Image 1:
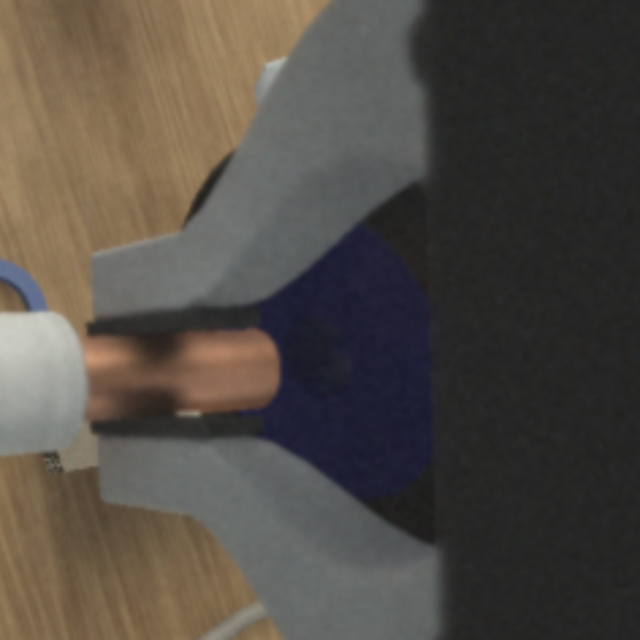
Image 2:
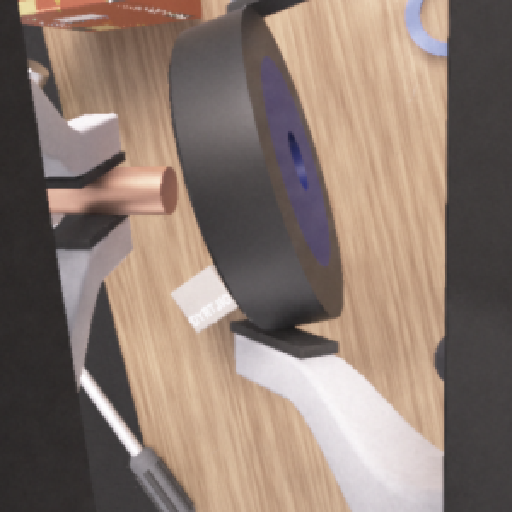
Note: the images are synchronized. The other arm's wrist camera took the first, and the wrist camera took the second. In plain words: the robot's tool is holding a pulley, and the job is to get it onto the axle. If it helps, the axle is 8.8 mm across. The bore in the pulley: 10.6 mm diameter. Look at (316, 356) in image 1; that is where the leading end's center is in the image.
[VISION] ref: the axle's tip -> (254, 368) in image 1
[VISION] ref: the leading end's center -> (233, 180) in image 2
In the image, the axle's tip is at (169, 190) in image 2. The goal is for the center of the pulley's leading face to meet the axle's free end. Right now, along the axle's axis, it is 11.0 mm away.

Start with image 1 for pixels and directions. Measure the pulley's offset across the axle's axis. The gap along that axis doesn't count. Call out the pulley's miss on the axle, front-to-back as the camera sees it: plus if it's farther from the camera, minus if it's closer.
+3.0 mm
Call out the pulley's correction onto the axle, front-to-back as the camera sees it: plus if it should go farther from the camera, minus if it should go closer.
-3.0 mm
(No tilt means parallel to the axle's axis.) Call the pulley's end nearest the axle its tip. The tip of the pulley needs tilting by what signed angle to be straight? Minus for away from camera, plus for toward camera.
-5°
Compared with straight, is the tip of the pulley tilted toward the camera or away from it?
The tip is tilted 5° toward the camera.
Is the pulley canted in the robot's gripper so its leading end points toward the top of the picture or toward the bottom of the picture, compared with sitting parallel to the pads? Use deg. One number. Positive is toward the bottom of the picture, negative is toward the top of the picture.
15
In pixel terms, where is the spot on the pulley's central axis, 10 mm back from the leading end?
(374, 332)
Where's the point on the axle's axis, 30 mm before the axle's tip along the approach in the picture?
(456, 356)
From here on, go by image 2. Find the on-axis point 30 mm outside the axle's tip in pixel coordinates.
(341, 189)
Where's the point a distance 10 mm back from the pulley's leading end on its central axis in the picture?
(287, 164)
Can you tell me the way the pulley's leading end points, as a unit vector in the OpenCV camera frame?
[-0.89, 0.25, 0.37]
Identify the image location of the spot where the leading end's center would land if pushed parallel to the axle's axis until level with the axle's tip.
(174, 180)
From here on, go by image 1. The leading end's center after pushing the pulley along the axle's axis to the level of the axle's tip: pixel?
(238, 361)
